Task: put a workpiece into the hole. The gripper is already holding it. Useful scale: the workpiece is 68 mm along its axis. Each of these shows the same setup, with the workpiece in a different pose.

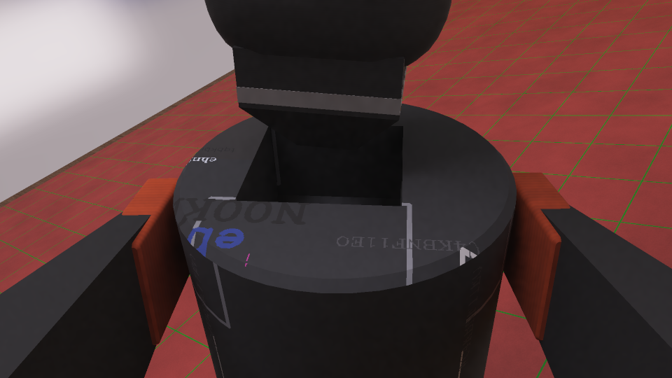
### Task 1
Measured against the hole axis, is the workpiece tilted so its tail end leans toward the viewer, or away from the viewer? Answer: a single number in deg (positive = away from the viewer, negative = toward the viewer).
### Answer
-1
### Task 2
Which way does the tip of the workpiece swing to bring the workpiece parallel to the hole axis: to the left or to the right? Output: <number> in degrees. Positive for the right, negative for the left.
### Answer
2
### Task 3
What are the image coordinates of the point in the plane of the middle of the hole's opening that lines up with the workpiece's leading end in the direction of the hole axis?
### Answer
[331, 144]
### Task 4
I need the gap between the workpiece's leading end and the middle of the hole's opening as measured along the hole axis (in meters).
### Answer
0.0027 m

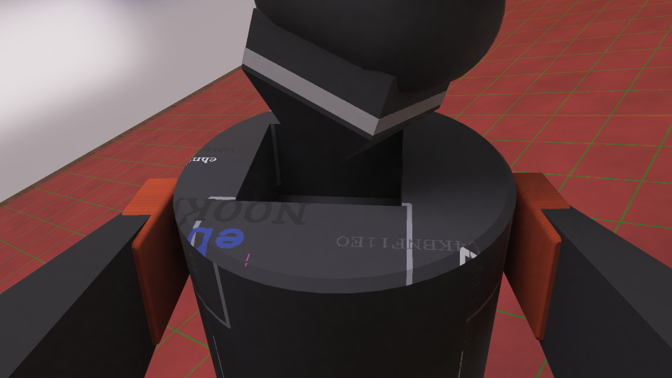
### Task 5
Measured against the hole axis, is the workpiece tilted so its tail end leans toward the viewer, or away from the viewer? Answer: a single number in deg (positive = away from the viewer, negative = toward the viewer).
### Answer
2
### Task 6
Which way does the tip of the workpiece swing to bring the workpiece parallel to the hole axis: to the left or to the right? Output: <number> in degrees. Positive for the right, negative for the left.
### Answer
18
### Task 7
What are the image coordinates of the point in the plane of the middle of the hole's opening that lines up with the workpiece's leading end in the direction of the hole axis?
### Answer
[330, 154]
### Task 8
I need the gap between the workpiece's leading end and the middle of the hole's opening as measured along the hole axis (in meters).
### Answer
0.0027 m

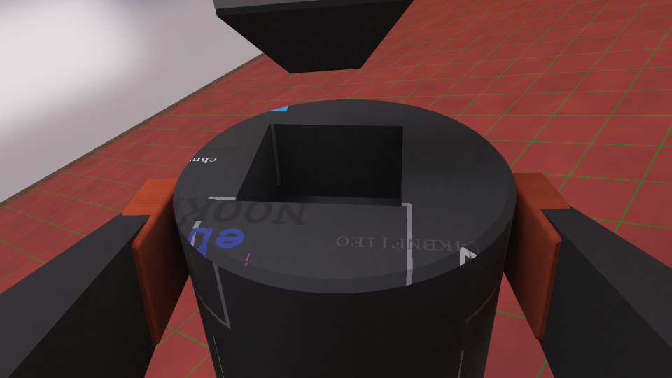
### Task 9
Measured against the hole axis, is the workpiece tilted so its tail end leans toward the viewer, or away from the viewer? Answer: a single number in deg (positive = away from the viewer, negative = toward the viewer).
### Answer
5
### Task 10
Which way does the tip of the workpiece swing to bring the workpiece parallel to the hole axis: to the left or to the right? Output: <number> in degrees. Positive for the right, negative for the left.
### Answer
-3
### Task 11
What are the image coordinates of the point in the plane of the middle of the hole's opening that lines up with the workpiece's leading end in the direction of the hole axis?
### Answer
[331, 164]
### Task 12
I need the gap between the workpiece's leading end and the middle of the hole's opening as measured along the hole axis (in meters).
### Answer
0.0211 m

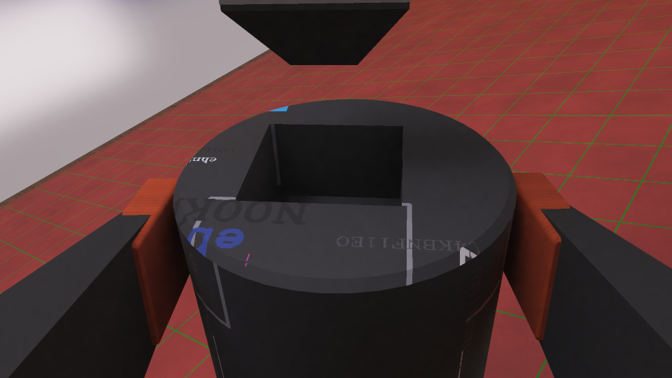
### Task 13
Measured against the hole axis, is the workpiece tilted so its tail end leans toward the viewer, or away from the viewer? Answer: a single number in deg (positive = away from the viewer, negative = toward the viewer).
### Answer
0
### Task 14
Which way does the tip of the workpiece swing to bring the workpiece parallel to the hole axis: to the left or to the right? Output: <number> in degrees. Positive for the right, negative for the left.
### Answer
0
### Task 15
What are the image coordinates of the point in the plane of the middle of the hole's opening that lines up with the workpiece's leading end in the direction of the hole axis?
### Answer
[332, 153]
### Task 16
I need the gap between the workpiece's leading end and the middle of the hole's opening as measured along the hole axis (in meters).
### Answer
0.0209 m
